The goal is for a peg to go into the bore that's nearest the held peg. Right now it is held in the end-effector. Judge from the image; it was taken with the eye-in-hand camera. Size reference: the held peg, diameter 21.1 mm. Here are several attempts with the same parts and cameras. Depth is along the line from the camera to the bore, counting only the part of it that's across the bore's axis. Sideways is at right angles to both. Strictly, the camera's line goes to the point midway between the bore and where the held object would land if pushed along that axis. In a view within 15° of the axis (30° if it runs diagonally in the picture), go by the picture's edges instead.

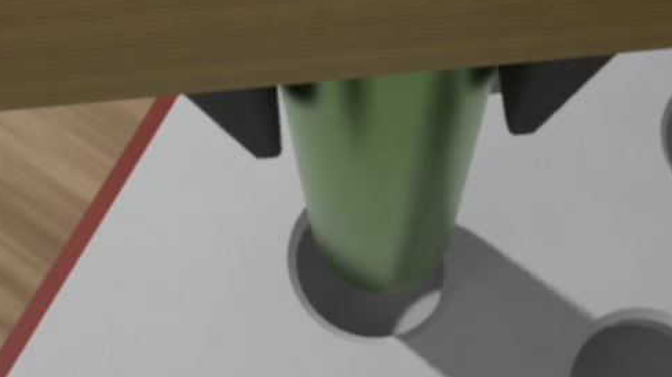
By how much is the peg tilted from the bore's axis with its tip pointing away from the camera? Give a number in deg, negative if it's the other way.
6
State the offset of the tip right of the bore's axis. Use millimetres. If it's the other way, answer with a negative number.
-0.9
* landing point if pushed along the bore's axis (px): [372, 246]

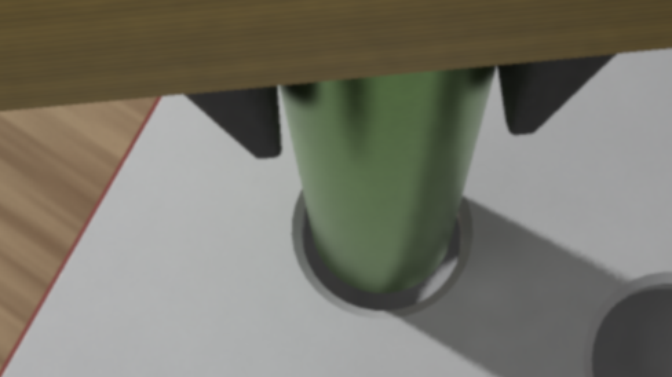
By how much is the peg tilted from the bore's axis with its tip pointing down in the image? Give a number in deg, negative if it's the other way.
0
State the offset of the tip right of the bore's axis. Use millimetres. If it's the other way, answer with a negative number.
0.0
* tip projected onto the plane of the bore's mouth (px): [381, 228]

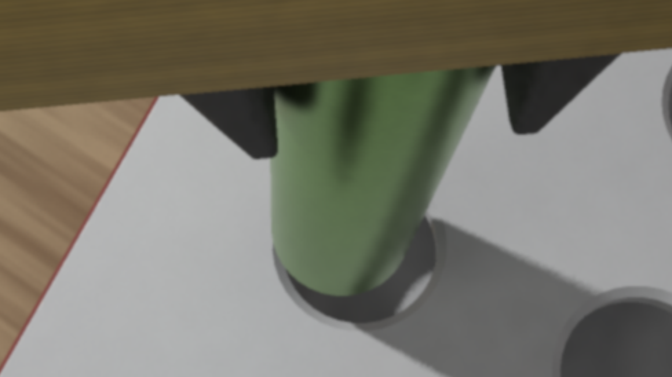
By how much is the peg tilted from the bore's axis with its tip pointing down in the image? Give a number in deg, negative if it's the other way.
0
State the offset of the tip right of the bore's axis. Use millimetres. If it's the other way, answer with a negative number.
-2.6
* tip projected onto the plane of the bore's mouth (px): [342, 241]

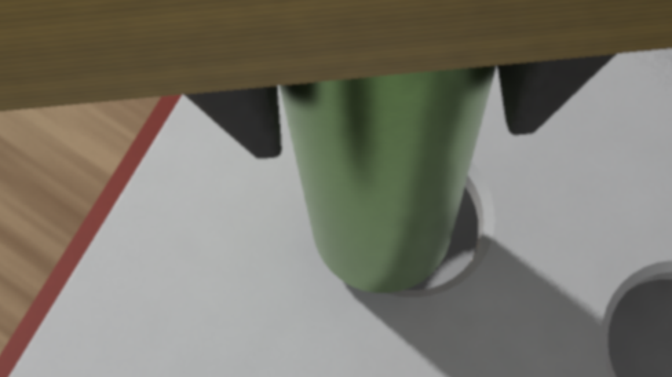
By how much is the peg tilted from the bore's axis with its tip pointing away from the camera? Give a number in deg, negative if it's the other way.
6
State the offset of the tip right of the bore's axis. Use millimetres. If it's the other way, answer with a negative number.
-3.0
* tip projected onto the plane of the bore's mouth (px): [376, 237]

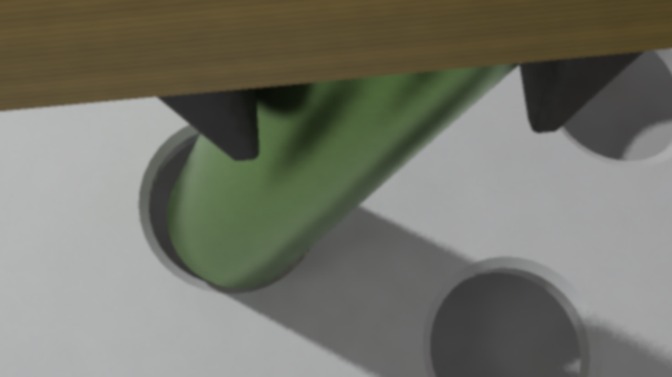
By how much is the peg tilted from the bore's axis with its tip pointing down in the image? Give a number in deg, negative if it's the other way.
1
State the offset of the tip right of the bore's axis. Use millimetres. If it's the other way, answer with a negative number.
0.9
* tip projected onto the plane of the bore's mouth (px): [237, 220]

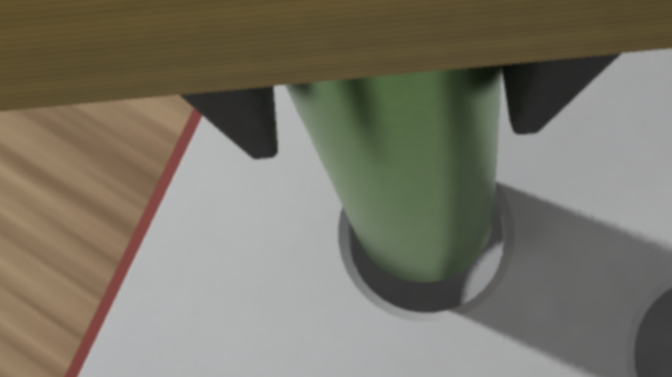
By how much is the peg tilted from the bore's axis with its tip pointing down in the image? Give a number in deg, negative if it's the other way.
5
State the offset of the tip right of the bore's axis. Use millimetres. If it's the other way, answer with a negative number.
-0.2
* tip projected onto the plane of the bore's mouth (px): [424, 220]
